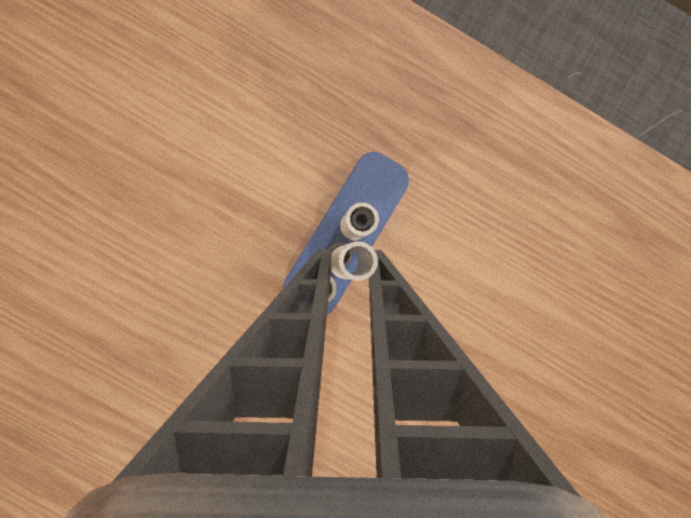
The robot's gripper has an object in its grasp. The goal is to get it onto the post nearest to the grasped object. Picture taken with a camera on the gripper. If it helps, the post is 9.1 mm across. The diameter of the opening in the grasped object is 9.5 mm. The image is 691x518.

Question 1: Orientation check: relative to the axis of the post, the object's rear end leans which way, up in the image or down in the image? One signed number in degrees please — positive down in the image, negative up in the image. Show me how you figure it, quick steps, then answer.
Leading end at [345, 262]
30 mm back along its center line: [358, 261]
If it were straight, that would be at [353, 261]
The difference has a component of 0.1 px down in the image
At about 3.21 px/mm, that's 0.1 / 3.21 = 0.0 mm
Its rear end leans asin(0.0 / 30) = 0° that way
=> 0

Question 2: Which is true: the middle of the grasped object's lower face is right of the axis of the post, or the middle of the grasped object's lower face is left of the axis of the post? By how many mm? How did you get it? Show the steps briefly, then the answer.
Leading end at [345, 262], post at [340, 253]
Gap along the axis ≈ 1.2 mm
Pushed straight on, it lands at [345, 262]
Its miss has a component of 4.3 px right
Scale that way ≈ 2.69 px/mm
Offset = 4.3 / 2.69 = 1.6 mm
=> right, 1.6 mm

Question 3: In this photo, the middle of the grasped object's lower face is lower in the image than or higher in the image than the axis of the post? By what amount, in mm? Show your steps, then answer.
Leading end at [345, 262], post at [340, 253]
Gap along the axis ≈ 1.2 mm
Pushed straight on, it lands at [345, 262]
Its miss has a component of 8.6 px down in the image
Scale that way ≈ 2.69 px/mm
Offset = 8.6 / 2.69 = 3.2 mm
=> lower, 3.2 mm

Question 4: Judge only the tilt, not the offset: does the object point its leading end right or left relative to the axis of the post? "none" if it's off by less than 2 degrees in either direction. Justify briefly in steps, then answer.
Leading end at [345, 262]
30 mm back along its center line: [358, 261]
If it were straight, that would be at [353, 261]
The difference has a component of 5.1 px right
At about 3.2 px/mm, that's 5.1 / 3.2 = 1.6 mm
Its rear end leans asin(1.6 / 30) = 3° that way, so its leading end points left
=> left

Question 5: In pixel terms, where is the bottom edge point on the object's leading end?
[345, 278]

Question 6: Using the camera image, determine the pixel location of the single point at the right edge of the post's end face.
[350, 253]

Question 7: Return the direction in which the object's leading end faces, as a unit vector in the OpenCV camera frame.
[-0.12, 0.03, 0.99]

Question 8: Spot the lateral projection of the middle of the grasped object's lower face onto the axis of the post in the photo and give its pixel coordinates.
[341, 253]

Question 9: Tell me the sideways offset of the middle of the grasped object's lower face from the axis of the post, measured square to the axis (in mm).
3.6 mm

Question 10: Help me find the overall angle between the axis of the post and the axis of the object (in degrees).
3 degrees
